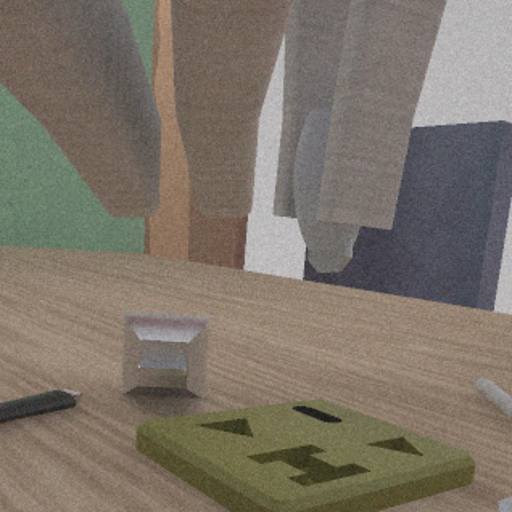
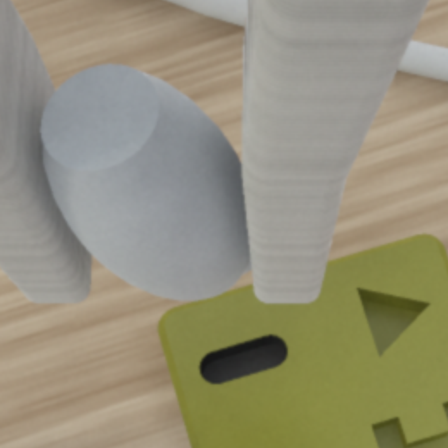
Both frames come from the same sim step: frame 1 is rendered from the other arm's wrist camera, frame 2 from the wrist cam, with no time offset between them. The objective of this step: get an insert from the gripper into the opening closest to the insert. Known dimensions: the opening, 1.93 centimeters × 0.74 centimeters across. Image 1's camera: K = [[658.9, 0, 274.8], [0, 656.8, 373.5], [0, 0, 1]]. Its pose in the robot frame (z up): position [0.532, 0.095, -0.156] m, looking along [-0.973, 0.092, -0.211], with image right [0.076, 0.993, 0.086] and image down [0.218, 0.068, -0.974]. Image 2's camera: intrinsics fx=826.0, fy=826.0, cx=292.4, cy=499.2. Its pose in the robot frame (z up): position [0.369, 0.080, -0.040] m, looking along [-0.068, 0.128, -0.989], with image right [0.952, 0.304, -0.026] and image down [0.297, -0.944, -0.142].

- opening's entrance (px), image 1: (316, 414)
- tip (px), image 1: (329, 272)
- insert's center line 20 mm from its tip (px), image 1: (329, 203)
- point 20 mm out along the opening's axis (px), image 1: (323, 350)
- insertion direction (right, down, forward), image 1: [-0.09, 0.97, 0.21]
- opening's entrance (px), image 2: (243, 359)
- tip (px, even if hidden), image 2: (215, 276)
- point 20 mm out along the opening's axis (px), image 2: (234, 326)
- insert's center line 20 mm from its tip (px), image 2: (176, 222)
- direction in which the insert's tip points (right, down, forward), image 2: [0.18, 0.10, 0.98]
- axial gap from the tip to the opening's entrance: 43.7 mm
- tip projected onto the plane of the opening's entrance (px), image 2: (240, 360)
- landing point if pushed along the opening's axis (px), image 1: (315, 413)
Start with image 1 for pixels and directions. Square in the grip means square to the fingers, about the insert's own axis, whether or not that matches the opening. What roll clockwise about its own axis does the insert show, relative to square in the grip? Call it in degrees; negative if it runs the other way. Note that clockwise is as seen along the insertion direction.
-14
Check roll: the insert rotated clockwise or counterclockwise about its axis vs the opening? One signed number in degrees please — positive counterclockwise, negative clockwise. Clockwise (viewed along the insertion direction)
-3
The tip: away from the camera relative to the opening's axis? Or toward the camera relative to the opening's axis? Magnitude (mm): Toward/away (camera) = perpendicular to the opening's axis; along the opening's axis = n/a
away, 0.5 mm
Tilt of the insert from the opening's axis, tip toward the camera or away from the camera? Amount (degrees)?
toward, 7°
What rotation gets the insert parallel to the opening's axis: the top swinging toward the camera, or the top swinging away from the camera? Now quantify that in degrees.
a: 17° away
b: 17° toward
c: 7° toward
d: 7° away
c
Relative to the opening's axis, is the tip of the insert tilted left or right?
right
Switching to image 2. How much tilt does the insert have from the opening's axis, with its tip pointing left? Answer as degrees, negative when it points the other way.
-9
